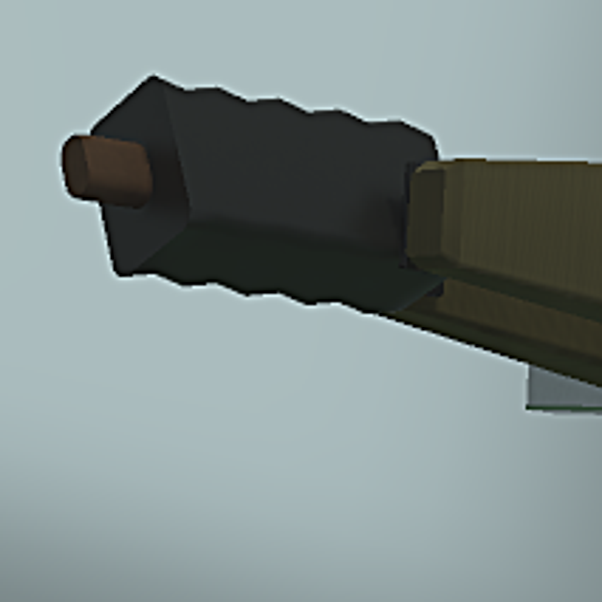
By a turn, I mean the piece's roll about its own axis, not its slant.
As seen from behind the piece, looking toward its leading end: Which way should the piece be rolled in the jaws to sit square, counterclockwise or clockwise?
Counterclockwise
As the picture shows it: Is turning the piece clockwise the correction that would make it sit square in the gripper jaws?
Yes
